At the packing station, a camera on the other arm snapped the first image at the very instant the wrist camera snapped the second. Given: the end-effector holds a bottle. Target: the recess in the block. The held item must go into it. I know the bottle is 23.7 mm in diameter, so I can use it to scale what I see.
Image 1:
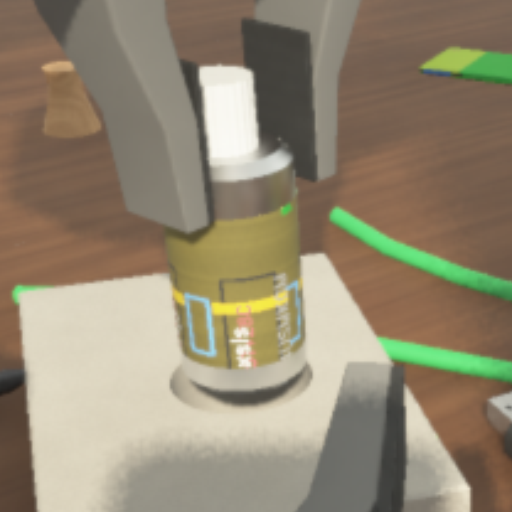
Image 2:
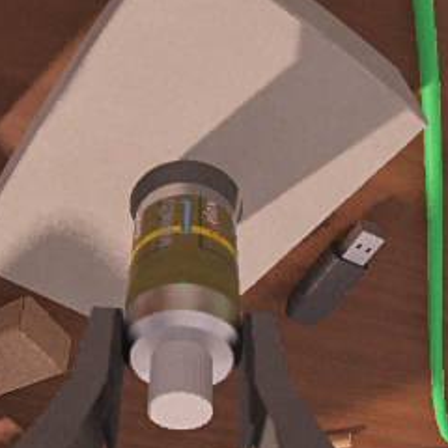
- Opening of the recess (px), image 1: (241, 377)
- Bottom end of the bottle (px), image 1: (245, 368)
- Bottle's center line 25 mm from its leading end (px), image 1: (233, 248)
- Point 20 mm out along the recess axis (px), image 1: (232, 283)
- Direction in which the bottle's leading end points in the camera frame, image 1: [-0.01, 0.84, 0.55]
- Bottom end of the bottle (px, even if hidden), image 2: (185, 218)
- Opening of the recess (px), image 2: (186, 207)
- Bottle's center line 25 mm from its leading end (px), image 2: (183, 290)
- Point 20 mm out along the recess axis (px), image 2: (184, 262)
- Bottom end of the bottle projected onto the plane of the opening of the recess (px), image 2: (185, 212)
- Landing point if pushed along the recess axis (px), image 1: (246, 379)
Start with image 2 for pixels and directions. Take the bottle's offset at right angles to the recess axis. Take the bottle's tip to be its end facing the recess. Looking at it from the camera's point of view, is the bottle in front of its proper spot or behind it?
behind
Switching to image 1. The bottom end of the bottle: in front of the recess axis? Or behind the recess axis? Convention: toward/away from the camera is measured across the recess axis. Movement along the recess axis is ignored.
In front
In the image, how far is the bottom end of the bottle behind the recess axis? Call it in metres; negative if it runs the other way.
-0.0011
